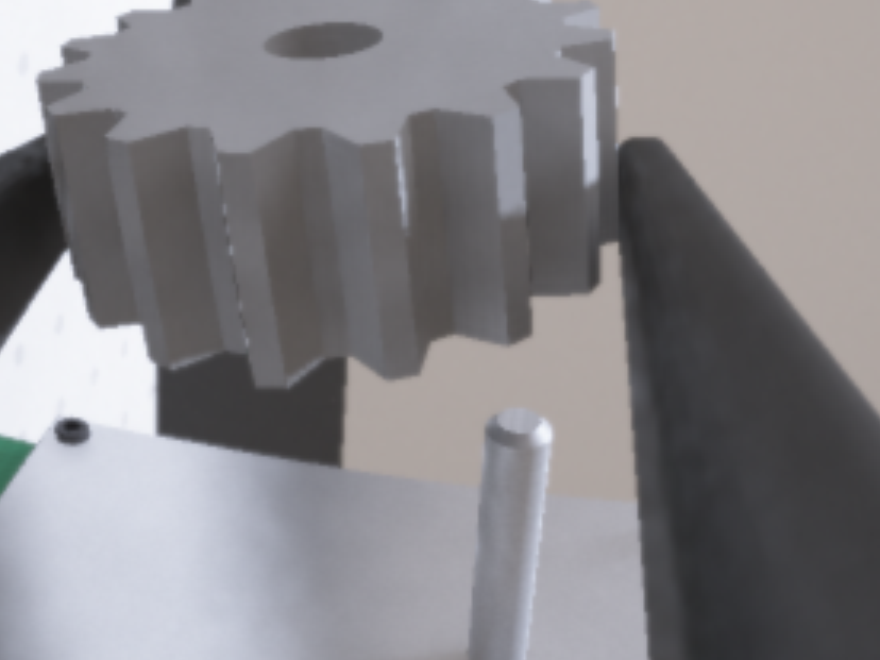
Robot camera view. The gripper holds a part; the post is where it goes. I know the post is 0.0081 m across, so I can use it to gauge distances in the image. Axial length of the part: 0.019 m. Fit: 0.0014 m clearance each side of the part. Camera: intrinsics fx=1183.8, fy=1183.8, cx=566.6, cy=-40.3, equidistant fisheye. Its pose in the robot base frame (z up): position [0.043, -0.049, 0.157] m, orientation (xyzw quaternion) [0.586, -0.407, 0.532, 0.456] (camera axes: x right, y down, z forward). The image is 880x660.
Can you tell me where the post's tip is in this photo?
(519, 420)
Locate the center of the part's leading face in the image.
(344, 235)
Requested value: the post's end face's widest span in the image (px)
44
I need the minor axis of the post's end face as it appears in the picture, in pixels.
25
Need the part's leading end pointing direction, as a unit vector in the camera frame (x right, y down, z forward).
[0.04, 0.97, 0.24]
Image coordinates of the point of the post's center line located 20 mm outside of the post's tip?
(533, 278)
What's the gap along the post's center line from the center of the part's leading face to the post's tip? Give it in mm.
33.2 mm
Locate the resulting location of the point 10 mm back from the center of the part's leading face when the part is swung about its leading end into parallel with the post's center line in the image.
(347, 138)
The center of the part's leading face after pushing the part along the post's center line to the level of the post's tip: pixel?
(341, 505)
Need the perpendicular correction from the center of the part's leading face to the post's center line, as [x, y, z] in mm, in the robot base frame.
[9.5, -17.9, 17.6]
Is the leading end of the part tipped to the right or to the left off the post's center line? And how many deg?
8° right
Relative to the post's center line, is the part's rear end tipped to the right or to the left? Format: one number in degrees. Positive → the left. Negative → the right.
8
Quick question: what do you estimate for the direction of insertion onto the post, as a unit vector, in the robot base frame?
[-0.88, -0.47, 0.00]
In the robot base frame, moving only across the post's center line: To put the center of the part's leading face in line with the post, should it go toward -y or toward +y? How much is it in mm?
17.9 mm -y
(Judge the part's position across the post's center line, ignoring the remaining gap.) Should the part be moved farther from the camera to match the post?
Yes
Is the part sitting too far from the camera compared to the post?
No
